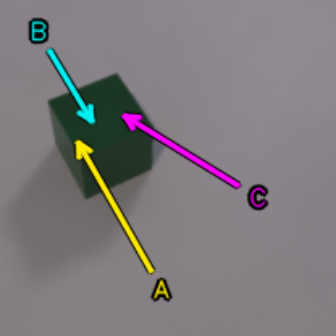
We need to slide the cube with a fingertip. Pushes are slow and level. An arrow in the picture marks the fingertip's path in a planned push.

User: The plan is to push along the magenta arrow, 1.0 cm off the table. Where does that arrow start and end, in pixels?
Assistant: From (237, 185) to (125, 116)

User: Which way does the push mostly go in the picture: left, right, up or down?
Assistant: left

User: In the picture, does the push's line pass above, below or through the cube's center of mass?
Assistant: Above it

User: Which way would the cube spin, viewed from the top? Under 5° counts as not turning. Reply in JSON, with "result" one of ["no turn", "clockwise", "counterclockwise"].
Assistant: {"result": "counterclockwise"}
